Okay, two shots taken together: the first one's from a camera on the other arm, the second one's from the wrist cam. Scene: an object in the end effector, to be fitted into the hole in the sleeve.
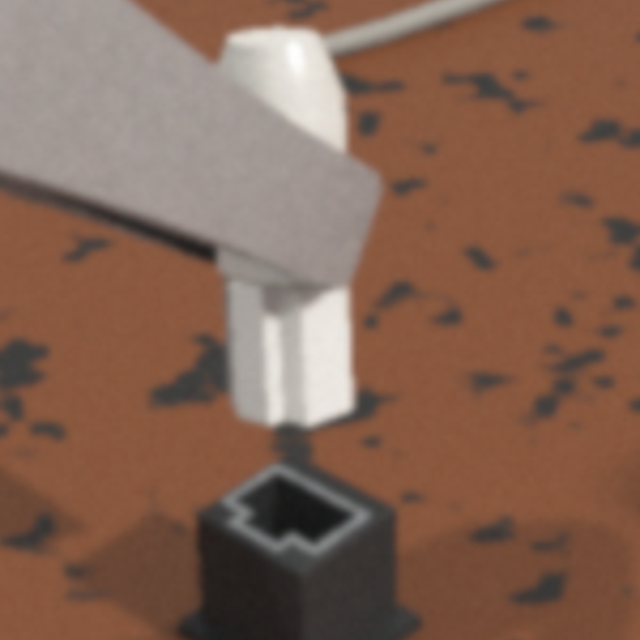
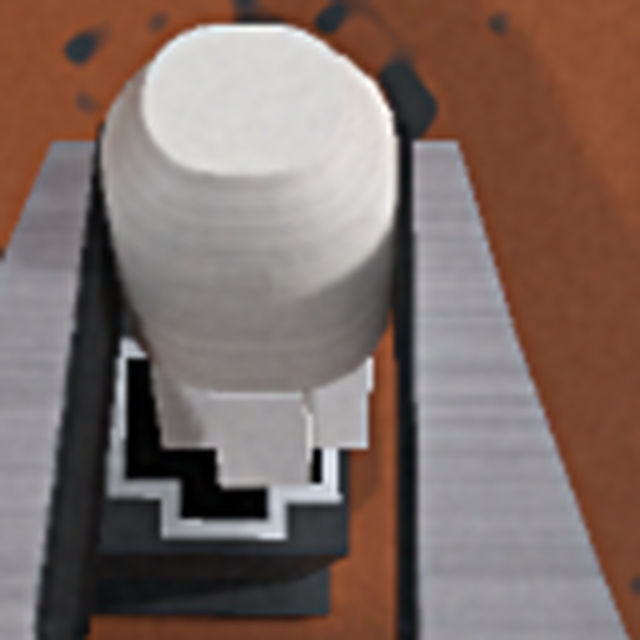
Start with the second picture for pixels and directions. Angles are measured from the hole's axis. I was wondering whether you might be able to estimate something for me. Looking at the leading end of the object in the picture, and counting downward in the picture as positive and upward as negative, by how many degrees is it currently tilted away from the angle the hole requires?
+11°
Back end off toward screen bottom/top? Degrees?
Toward screen top, 11°
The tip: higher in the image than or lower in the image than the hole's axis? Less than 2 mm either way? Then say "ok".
ok
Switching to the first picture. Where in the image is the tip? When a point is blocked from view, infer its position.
(290, 408)
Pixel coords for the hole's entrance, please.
(295, 508)
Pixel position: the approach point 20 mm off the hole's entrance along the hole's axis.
(291, 357)
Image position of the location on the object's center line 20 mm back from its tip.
(281, 225)
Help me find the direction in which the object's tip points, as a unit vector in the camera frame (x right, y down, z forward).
[0.09, 0.92, 0.37]
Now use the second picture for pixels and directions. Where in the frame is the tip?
(267, 391)
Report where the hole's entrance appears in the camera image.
(224, 420)
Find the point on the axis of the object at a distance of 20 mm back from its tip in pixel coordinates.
(256, 256)
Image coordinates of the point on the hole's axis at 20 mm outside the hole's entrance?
(290, 368)
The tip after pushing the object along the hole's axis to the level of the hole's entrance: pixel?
(224, 426)
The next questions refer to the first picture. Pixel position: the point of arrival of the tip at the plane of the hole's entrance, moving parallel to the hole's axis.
(293, 509)
